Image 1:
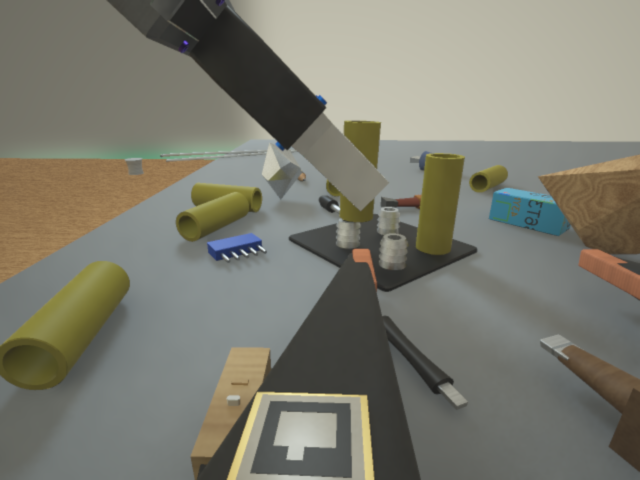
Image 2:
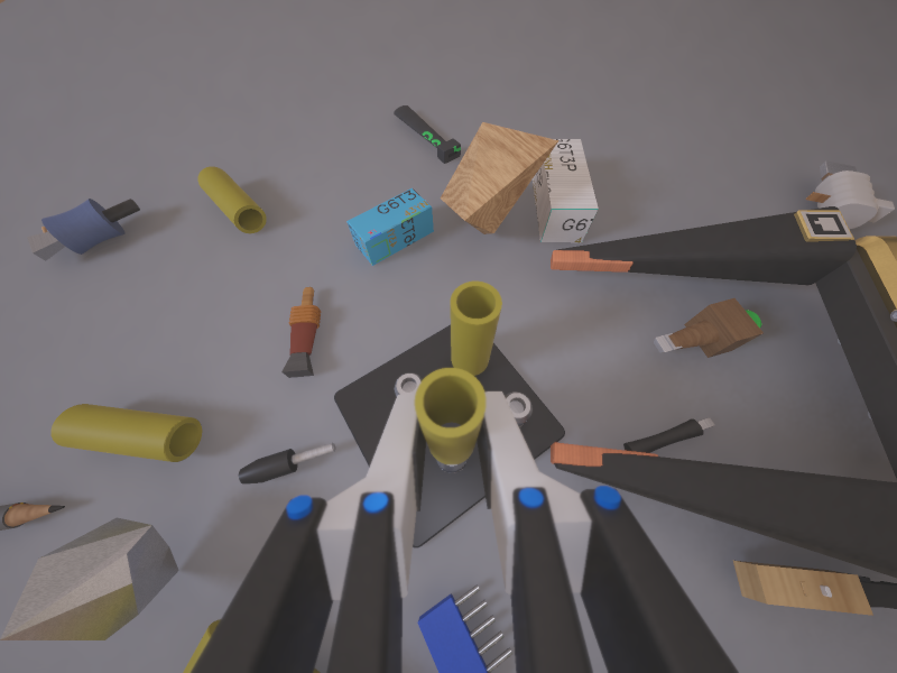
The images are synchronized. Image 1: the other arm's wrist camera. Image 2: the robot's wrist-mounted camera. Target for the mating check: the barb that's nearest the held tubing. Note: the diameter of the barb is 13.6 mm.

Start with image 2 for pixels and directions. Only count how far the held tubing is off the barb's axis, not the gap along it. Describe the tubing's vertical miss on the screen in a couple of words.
Too far up
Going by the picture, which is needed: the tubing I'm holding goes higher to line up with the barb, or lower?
lower
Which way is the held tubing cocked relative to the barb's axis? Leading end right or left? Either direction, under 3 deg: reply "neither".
neither
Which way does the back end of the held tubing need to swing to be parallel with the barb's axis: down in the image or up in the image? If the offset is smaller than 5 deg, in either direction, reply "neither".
neither
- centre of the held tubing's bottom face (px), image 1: (356, 217)
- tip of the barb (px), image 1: (348, 219)
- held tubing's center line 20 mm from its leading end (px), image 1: (358, 181)
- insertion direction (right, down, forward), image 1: [0.00, 0.93, 0.37]
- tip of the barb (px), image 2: (451, 451)
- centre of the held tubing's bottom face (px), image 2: (451, 440)
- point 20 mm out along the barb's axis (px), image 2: (451, 442)
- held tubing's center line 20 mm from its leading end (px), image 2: (451, 428)
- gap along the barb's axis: 2 mm
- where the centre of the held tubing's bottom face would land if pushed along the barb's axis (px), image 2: (451, 440)
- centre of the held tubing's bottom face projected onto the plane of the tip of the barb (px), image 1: (355, 219)
